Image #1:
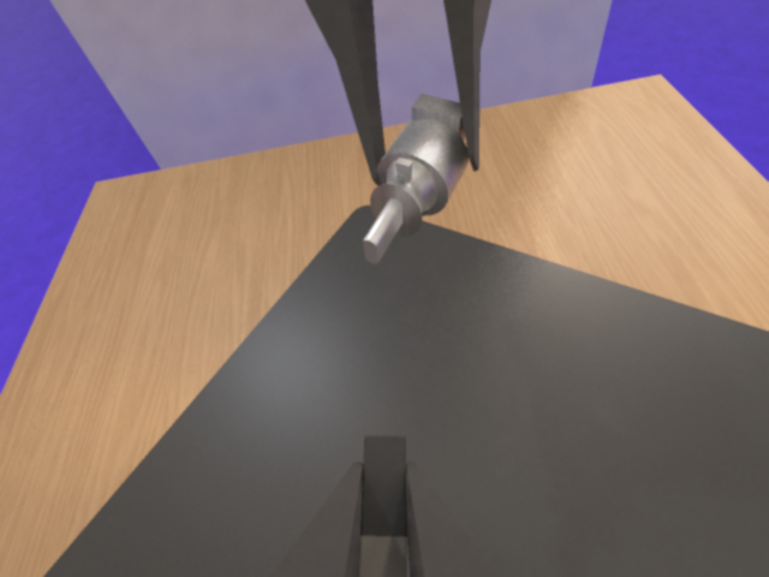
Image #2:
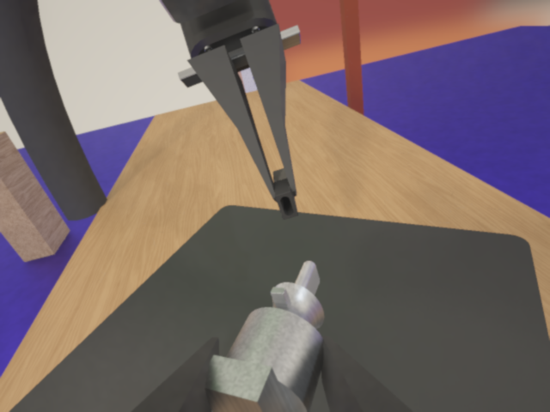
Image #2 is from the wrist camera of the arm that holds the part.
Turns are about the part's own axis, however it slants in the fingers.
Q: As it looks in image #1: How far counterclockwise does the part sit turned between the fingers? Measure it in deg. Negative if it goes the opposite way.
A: -18
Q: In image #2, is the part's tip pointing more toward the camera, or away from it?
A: Away
